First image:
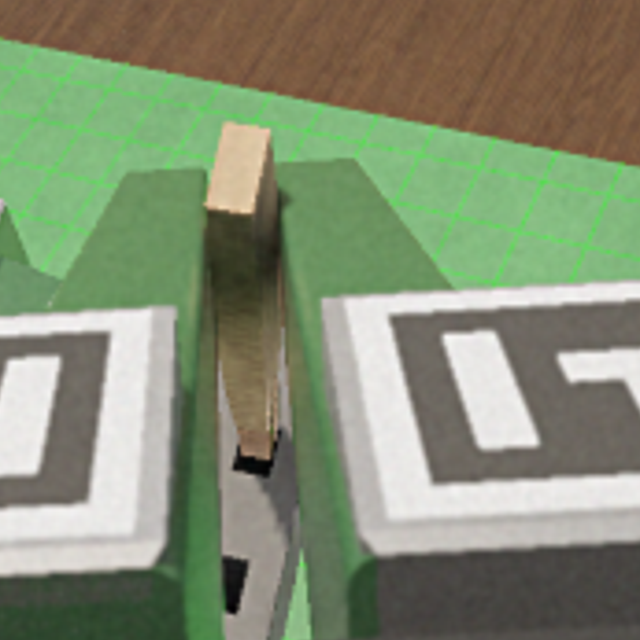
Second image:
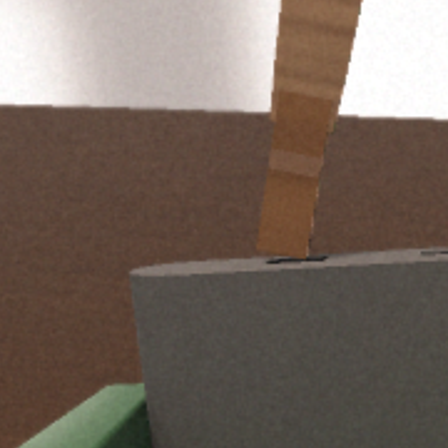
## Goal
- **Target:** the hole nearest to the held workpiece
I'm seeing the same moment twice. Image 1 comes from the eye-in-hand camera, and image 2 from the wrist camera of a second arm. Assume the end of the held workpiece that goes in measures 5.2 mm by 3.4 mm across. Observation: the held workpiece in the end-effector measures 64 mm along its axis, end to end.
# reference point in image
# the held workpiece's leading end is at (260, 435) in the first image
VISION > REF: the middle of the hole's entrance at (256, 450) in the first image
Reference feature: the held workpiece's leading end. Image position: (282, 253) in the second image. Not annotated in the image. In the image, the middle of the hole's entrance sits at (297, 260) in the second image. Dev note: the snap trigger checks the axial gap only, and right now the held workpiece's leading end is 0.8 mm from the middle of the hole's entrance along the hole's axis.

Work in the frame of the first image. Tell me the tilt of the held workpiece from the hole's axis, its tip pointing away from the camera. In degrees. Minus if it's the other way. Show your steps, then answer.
Tip at (260, 435)
50 mm back along its center line: (245, 255)
If it were straight, that would be at (279, 128)
The difference has a component of 116.4 px nearer to the camera
At about 9.81 px/mm, that's 116.4 / 9.81 = 11.9 mm
Its tail end leans asin(11.9 / 50) = 14° that way, so its tip points further from the camera
=> 14
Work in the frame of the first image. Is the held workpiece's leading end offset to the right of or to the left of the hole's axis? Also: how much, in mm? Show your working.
Tip at (260, 435), hole at (256, 450)
Gap along the axis ≈ 0.8 mm
Pushed straight in, it lands at (260, 438)
Its miss has a component of 3.1 px to the right
Scale that way ≈ 9.03 px/mm
Offset = 3.1 / 9.03 = 0.3 mm
=> right, 0.3 mm
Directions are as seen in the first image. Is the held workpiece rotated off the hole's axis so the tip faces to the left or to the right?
right
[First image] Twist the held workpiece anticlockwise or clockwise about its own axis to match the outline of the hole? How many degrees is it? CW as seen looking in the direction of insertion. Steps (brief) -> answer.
Across its tip, its midline runs from (245, 432) to (275, 437)
Matched to the hole, that would run from (245, 432) to (275, 438)
So it's rolled about 1° anticlockwise
=> clockwise, 1 degree
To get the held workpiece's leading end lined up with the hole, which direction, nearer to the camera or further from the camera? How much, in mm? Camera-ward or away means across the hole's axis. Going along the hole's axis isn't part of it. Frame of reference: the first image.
nearer, 1.5 mm
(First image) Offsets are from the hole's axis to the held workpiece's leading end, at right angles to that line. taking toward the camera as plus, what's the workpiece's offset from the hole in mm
-1.5 mm
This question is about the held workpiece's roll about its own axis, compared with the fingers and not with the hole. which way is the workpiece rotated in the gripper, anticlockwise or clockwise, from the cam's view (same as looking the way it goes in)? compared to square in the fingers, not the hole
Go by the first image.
clockwise
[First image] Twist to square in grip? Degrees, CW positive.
-14°
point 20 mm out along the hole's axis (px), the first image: (261, 352)
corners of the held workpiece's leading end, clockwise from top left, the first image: (249, 410), (279, 415), (270, 460), (240, 455)
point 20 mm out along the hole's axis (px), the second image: (281, 55)
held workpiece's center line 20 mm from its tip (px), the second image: (314, 51)
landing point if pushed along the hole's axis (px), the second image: (282, 260)
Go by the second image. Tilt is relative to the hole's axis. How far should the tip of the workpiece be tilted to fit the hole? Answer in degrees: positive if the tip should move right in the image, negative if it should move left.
+14°
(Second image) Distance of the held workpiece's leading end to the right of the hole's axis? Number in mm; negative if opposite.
-1.5
